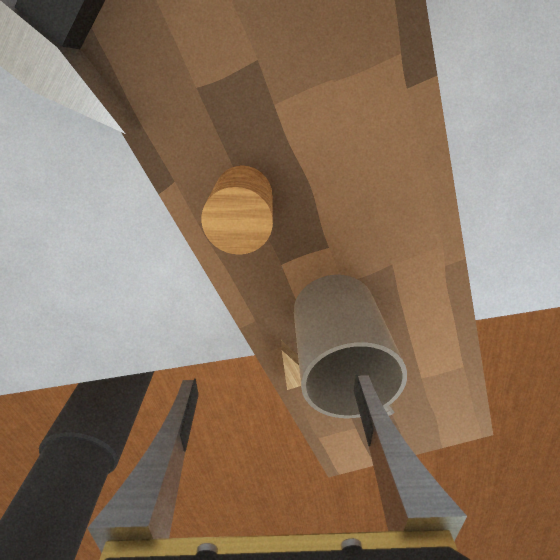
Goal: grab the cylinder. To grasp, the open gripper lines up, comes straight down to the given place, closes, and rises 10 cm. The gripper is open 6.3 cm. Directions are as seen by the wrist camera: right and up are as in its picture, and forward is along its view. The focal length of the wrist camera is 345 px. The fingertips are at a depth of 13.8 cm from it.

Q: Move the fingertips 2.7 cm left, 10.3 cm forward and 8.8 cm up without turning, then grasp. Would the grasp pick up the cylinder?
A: Yes

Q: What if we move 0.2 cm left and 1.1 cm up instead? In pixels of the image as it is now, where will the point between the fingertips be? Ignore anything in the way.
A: [271, 356]

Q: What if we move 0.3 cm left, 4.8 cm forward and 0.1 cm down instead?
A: [271, 359]

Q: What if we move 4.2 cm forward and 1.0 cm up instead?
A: [277, 341]

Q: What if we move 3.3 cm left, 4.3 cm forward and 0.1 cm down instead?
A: [214, 362]

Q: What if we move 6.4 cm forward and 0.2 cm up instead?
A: [277, 347]

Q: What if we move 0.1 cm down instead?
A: [276, 386]

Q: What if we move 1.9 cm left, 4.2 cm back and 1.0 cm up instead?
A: [206, 393]

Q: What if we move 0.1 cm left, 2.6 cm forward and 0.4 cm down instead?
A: [274, 376]
